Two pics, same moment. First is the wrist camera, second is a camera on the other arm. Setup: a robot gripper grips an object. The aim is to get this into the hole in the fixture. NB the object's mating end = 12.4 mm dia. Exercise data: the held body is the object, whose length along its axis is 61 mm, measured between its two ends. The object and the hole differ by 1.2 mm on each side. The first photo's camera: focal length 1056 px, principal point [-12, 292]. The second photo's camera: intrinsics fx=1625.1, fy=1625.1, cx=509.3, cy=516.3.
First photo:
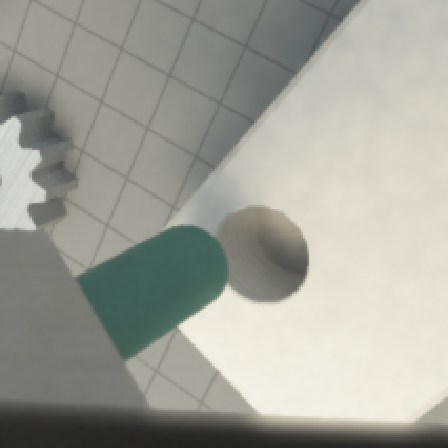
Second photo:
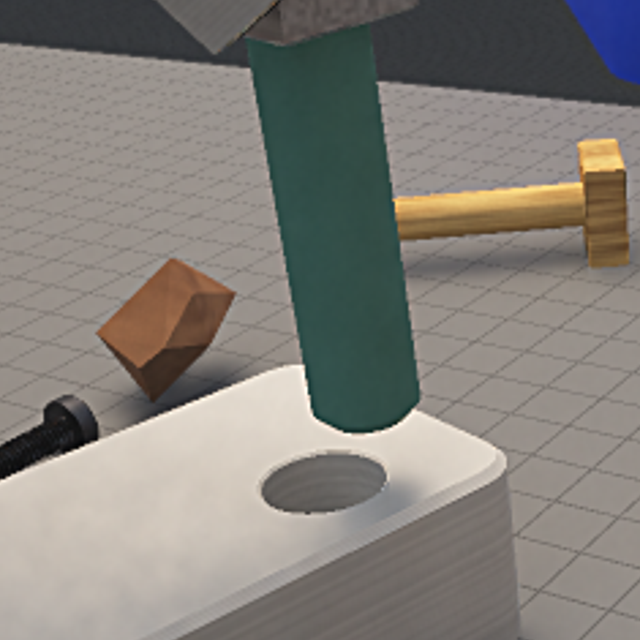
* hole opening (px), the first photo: [259, 255]
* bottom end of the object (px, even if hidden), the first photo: [193, 263]
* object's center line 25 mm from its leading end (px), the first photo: [108, 314]
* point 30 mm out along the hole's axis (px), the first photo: [165, 318]
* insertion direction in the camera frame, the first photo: [0.59, -0.29, 0.75]
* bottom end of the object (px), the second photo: [368, 415]
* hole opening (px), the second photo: [323, 480]
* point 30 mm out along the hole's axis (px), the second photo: [285, 236]
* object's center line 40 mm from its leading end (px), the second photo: [312, 62]
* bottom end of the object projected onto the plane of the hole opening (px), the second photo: [377, 482]
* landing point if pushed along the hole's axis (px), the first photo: [219, 247]
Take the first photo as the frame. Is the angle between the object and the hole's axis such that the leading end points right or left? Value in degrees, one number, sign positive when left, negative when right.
+1
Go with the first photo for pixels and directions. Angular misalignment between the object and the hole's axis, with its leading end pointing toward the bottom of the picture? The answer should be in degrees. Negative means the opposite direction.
+1
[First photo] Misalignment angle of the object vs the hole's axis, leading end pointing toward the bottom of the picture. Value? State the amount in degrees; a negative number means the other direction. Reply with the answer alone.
+1
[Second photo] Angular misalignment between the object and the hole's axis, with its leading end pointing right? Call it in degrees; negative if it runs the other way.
+1
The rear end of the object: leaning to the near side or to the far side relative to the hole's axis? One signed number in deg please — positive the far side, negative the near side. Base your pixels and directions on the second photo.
-1
